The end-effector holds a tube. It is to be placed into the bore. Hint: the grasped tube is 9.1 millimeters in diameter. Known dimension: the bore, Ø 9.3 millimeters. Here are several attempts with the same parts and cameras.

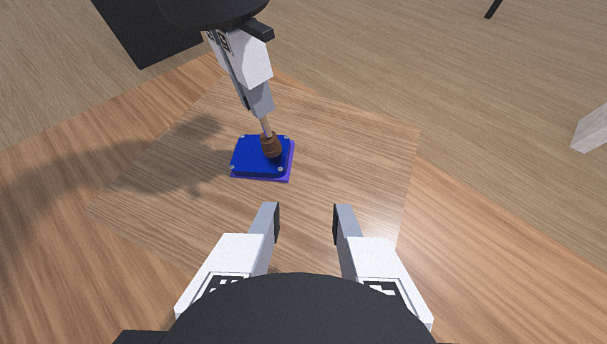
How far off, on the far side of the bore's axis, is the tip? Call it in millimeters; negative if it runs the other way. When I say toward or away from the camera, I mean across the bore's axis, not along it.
-4.9

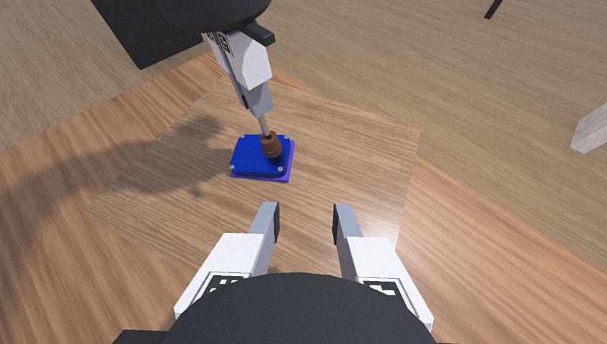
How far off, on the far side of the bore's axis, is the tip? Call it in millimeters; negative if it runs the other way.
0.0

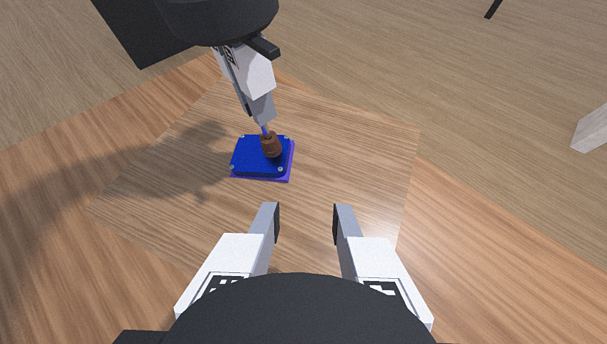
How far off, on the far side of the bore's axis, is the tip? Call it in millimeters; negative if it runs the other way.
0.0

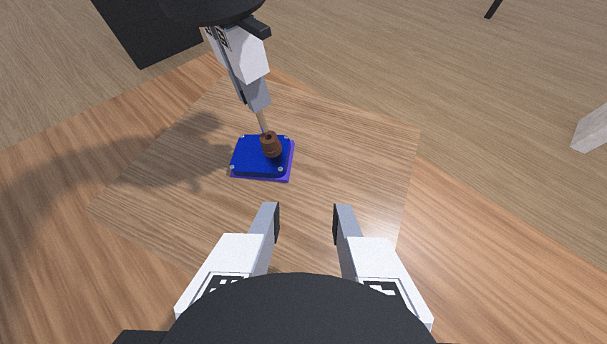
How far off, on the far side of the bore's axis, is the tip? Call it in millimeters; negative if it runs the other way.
5.0

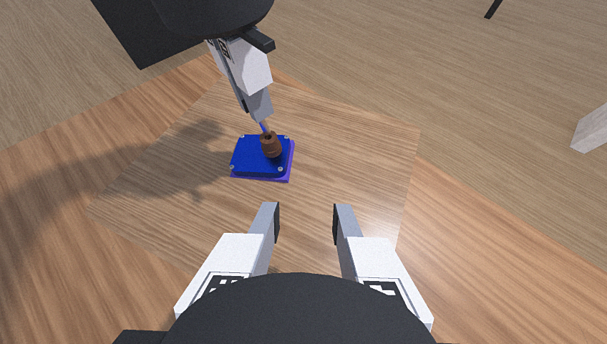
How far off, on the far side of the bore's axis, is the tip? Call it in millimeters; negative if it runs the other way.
2.0

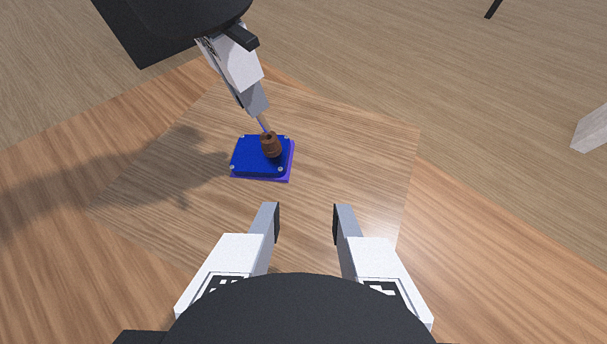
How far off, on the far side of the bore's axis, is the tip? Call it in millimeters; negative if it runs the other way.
-1.2

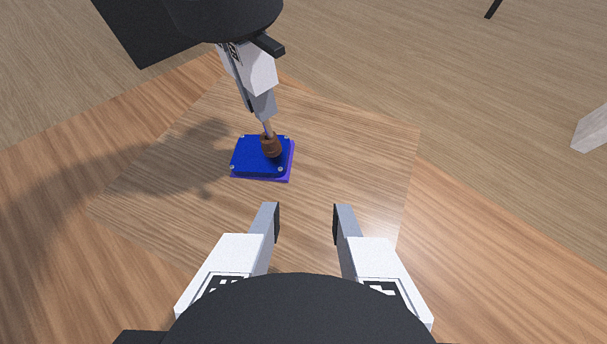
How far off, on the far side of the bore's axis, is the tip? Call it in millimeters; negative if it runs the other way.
-1.8

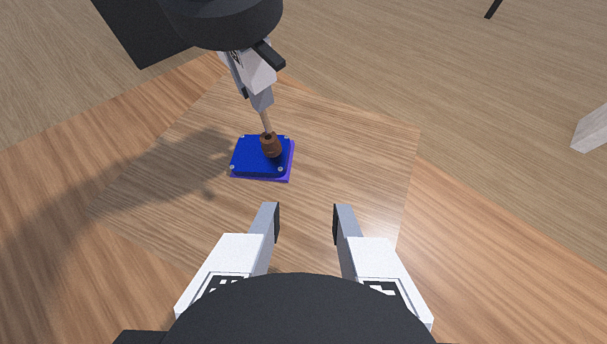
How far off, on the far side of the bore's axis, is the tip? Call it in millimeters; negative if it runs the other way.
1.7
